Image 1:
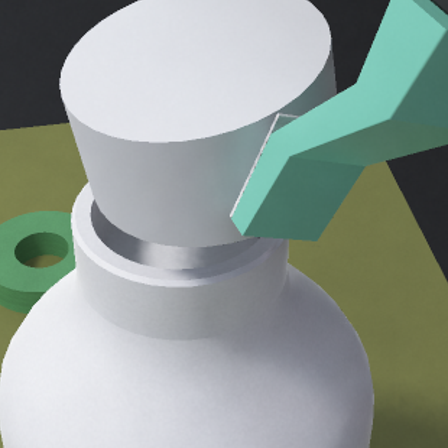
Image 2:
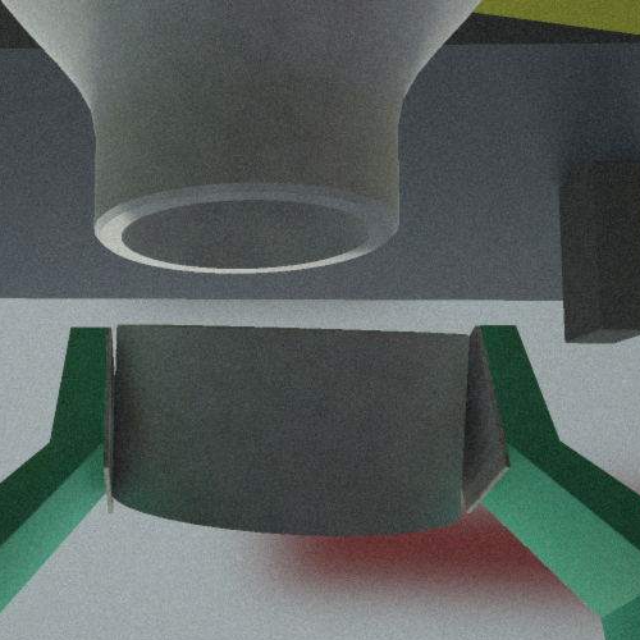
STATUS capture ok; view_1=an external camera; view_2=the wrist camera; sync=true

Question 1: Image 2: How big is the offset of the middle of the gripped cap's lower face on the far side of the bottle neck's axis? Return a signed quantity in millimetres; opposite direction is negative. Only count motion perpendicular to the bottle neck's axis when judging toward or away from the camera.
-4.4
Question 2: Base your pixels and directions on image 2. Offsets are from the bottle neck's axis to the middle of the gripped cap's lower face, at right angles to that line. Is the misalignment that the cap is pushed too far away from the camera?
No
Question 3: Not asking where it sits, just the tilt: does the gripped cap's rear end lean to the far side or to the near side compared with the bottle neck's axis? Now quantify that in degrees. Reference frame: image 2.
far side, 10°
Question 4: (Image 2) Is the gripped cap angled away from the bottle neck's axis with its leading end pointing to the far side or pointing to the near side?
near side
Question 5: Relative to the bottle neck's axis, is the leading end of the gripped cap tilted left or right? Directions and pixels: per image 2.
right
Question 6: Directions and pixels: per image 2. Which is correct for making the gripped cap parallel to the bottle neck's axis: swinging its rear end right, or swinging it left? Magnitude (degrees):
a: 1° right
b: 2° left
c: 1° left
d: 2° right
d
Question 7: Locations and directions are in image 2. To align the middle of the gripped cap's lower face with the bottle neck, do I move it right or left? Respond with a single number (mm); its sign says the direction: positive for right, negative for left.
-6.3
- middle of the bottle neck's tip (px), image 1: (180, 209)
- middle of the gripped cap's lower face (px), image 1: (214, 160)
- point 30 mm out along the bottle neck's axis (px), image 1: (177, 84)
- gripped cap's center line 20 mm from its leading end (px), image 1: (196, 75)
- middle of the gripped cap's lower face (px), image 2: (287, 329)
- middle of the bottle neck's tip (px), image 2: (243, 239)
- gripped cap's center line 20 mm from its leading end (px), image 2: (281, 468)
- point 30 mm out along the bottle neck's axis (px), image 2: (243, 437)
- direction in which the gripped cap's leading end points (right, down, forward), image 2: [0.03, -1.00, -0.06]
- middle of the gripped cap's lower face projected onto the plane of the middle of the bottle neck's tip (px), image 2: (287, 229)
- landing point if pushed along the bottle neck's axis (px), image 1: (214, 219)
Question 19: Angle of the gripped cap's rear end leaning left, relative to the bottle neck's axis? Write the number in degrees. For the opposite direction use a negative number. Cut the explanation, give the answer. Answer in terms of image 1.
9
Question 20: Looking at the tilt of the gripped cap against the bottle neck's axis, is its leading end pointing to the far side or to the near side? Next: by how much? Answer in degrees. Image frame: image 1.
far side, 3°
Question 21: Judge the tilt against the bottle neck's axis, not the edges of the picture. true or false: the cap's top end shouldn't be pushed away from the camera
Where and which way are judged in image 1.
false
